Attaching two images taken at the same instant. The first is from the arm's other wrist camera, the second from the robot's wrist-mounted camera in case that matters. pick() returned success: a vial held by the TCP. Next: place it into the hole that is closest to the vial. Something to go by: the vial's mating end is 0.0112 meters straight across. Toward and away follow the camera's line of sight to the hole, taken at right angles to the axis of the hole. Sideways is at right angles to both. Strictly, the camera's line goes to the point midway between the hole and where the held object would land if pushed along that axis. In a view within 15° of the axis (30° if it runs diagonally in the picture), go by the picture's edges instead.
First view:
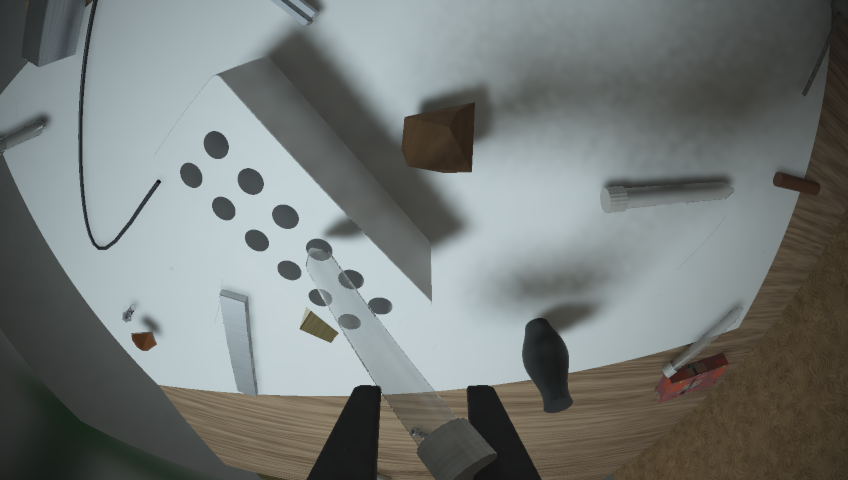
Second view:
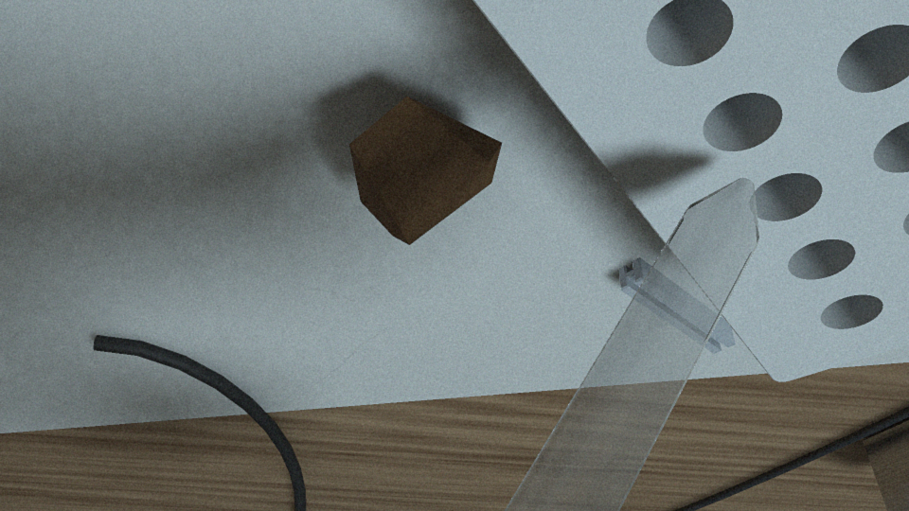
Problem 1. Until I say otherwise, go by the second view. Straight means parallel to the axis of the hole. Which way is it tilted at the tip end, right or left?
right

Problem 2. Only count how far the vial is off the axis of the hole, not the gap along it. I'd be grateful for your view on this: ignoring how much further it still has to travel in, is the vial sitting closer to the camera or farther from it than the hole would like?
farther

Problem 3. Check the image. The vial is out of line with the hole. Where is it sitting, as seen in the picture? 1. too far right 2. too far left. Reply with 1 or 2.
2
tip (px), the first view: [312, 250]
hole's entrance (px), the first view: [319, 249]
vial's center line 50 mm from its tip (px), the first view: [364, 331]
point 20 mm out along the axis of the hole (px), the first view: [307, 281]
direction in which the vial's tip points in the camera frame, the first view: [-0.54, -0.45, 0.72]
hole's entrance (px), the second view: [742, 123]
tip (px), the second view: [745, 184]
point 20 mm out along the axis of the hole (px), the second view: [775, 219]
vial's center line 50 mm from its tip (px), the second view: [598, 446]
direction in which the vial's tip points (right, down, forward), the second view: [0.54, -0.68, 0.50]
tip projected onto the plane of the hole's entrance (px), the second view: [733, 149]
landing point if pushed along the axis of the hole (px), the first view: [316, 239]
